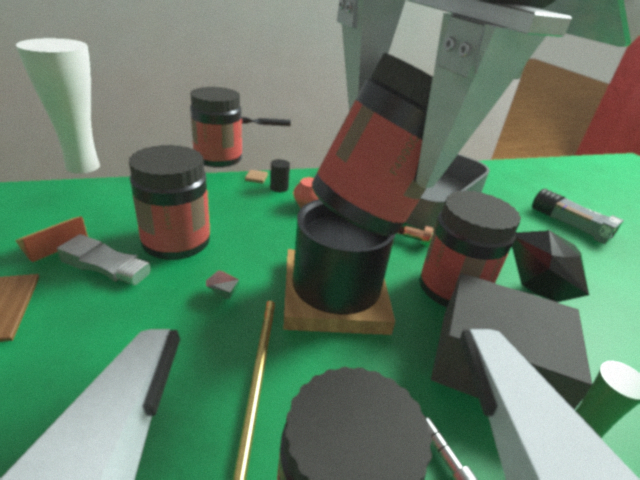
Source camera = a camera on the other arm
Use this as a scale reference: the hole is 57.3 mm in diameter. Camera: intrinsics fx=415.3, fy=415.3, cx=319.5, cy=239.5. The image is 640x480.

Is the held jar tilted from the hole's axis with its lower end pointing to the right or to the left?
Left
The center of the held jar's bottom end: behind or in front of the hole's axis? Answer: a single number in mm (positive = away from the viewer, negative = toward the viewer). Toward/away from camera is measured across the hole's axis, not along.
-36.4
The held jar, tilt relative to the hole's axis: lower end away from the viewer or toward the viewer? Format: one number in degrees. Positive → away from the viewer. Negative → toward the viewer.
-13.5
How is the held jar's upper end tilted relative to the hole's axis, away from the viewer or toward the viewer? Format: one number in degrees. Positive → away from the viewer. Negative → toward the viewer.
13.5
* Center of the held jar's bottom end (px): (353, 209)
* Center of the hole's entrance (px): (346, 221)
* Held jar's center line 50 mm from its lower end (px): (402, 126)
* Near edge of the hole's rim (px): (342, 246)
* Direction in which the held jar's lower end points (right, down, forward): [-0.46, 0.81, 0.36]
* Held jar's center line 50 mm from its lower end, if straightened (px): (368, 119)
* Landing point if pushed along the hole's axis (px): (345, 254)
